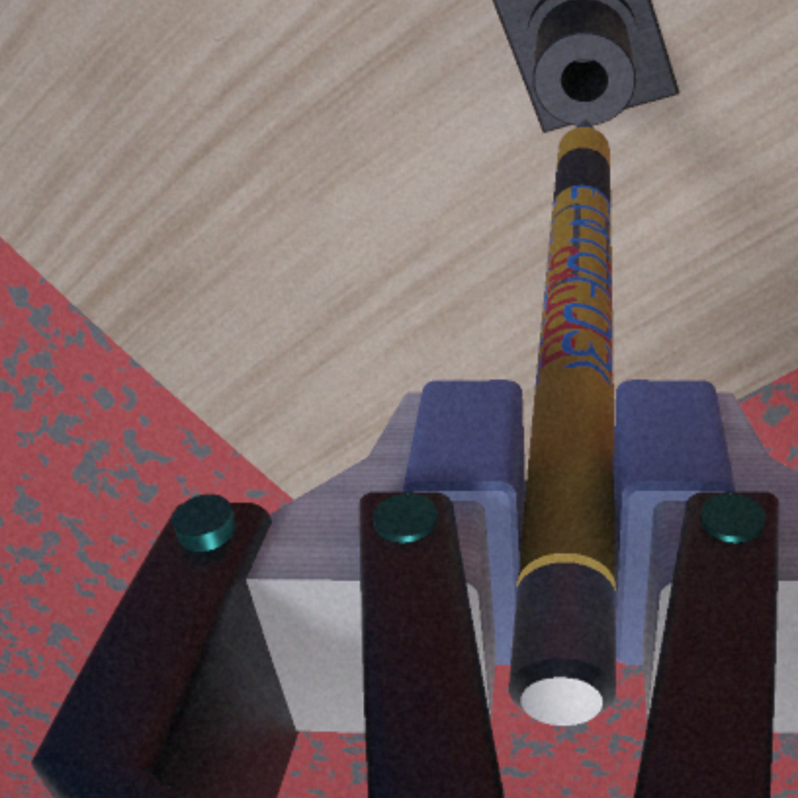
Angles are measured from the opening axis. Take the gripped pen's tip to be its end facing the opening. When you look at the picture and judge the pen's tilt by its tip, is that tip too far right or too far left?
The tip is too far right.
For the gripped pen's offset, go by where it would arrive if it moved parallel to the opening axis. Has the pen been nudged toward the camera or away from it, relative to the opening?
Away from it
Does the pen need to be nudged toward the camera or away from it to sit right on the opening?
Toward it
